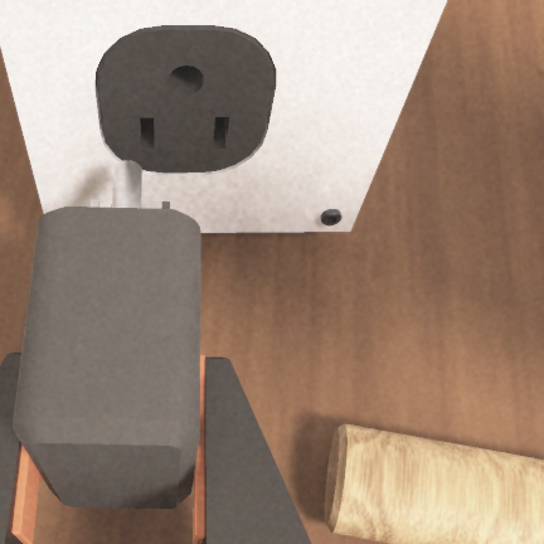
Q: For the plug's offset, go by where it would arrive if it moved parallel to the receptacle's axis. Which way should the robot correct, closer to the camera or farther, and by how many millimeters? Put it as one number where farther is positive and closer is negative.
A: -12 mm
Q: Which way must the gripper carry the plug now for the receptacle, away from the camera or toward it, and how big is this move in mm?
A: Toward the camera, 12 mm.
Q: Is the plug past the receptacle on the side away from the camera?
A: Yes
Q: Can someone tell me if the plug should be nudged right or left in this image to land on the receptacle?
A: It should be nudged right.
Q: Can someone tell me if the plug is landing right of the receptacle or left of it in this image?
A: It's landing left of it.
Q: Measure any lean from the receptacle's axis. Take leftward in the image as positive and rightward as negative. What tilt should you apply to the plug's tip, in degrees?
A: 2.4°
